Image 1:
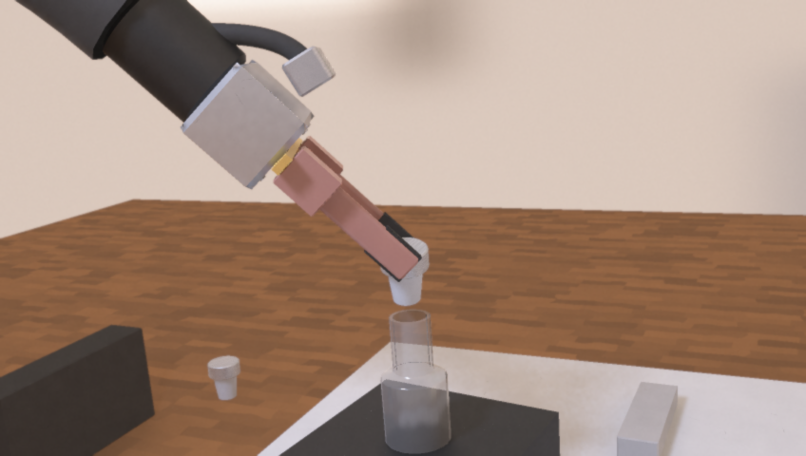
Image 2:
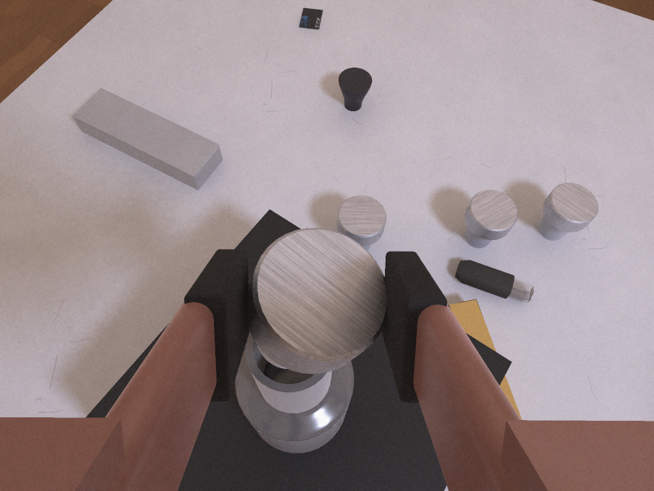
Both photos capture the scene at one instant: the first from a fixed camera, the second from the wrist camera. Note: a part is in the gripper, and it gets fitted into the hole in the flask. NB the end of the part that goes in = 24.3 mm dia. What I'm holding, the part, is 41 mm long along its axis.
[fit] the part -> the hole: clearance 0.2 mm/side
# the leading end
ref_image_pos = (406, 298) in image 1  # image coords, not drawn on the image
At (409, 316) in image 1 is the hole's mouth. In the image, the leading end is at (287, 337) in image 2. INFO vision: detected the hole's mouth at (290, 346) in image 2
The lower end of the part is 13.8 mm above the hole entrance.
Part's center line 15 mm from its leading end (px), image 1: (405, 280)
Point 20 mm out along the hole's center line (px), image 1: (407, 289)
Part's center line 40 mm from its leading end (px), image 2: (323, 290)
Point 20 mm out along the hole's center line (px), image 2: (287, 327)
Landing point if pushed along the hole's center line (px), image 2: (289, 349)
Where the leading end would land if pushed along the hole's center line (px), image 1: (408, 316)
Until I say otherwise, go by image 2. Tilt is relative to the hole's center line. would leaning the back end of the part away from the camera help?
yes
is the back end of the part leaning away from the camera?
no
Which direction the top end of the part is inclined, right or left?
It is inclined to the right.
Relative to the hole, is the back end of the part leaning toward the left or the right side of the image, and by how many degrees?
Toward the right side, 14 degrees
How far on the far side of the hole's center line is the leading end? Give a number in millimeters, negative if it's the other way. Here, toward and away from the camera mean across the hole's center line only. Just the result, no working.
-1.0
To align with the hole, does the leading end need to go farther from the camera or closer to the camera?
Farther
